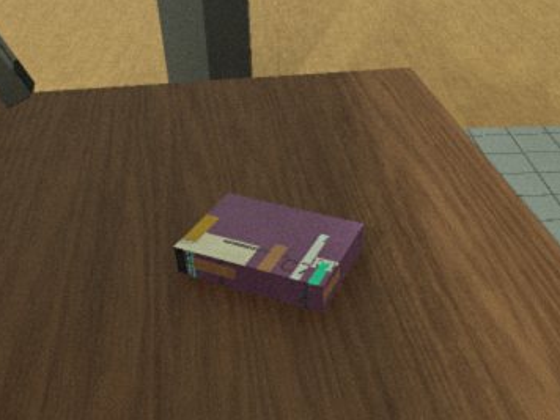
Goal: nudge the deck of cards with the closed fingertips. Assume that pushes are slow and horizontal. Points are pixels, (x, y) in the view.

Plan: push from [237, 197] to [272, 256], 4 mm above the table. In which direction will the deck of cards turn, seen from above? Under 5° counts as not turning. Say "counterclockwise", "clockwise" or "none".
counterclockwise
